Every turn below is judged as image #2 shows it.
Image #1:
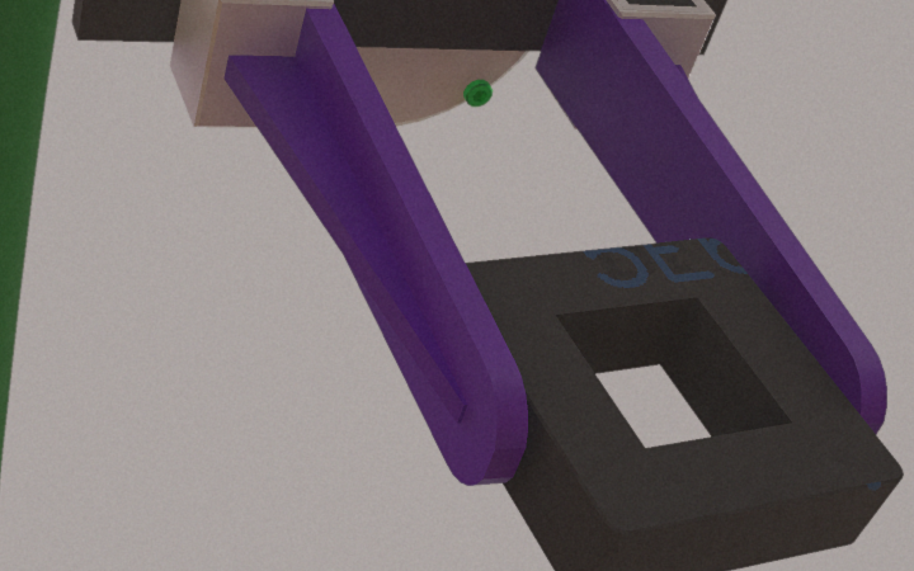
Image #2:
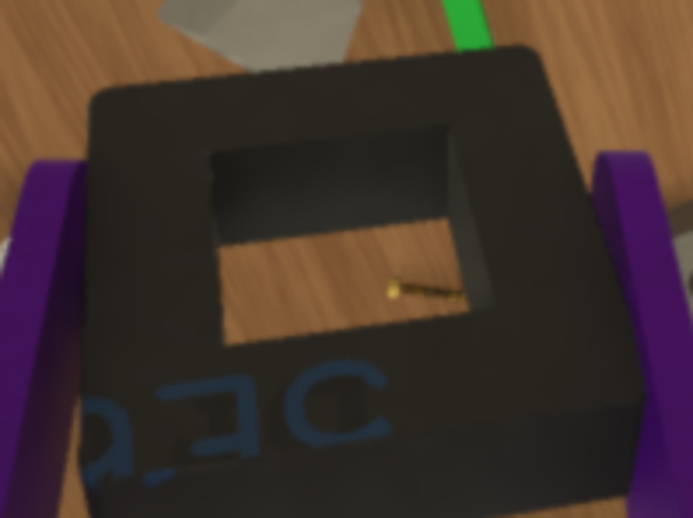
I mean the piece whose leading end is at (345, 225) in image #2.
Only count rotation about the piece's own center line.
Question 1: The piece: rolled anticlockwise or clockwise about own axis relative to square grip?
anticlockwise

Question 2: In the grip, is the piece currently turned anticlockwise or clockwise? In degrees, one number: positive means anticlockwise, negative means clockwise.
7
